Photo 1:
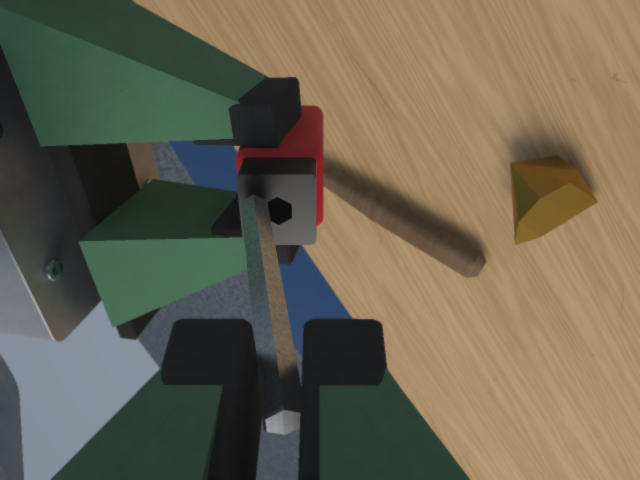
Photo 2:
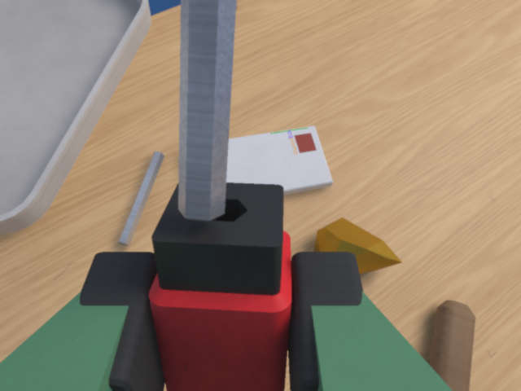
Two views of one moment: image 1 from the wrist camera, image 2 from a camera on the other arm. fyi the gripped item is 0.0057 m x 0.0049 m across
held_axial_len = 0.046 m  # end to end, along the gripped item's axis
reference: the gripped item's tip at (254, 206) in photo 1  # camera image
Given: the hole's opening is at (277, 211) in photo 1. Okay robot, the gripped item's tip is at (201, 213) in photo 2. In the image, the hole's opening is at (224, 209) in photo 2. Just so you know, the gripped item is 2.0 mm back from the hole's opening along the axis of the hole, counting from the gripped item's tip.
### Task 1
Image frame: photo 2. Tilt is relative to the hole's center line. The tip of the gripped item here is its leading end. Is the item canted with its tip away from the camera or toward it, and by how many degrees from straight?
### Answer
Tip toward the camera, 10°
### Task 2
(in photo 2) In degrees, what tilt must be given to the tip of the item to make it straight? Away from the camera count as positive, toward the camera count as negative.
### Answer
+10°
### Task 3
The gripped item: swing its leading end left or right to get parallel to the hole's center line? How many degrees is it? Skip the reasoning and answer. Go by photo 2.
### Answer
5 degrees right
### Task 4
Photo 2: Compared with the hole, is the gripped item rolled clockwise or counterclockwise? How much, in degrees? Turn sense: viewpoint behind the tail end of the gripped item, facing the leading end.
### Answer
0 degrees
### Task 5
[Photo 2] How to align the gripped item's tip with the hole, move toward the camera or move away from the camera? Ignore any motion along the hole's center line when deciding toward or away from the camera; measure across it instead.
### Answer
Away
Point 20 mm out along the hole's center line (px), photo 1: (268, 272)
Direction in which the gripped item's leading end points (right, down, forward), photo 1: [-0.18, -0.59, 0.79]
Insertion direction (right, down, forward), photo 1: [0.00, -0.55, 0.84]
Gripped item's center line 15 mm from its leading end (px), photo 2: (205, 87)
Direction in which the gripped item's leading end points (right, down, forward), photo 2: [-0.08, 0.94, 0.34]
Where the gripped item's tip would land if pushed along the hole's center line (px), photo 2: (202, 227)
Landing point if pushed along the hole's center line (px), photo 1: (255, 201)
